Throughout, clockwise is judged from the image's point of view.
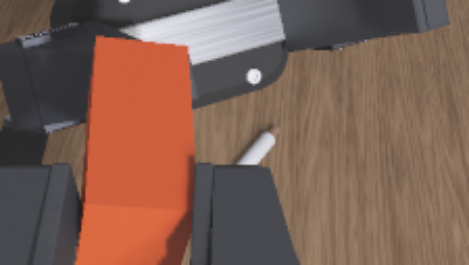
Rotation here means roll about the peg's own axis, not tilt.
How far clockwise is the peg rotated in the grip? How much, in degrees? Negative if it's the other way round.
13.4
